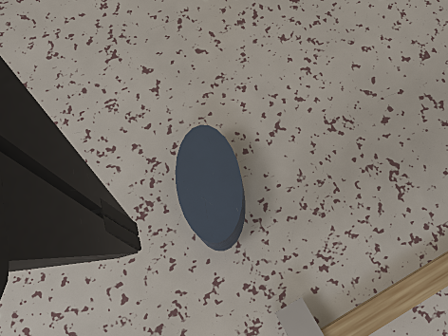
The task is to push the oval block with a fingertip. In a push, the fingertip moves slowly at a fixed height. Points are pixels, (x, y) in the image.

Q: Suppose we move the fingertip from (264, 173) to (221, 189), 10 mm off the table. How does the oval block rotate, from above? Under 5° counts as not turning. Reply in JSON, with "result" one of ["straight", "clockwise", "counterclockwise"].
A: {"result": "straight"}
